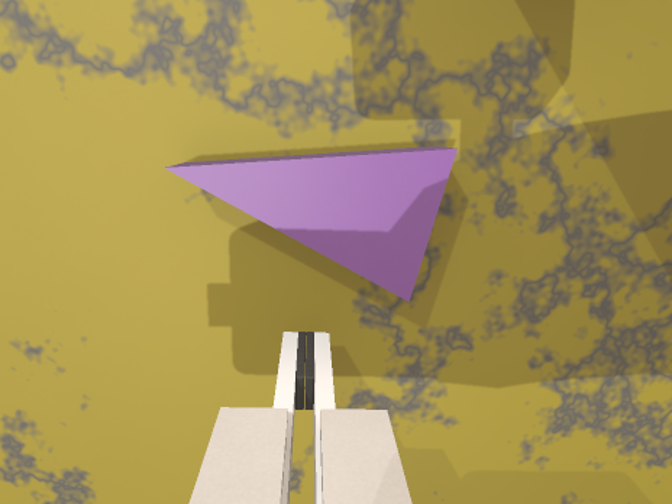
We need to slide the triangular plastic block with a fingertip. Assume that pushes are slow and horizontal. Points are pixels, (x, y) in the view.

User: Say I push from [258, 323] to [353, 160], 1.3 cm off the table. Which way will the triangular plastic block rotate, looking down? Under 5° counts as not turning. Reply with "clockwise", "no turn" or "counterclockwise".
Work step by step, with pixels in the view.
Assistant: In the view, it goes mostly up.
The center of mass is at [343, 203].
The push's line passes left of the center of mass.
Pushing up, left of the center of mass, turns it clockwise.
Answer: clockwise
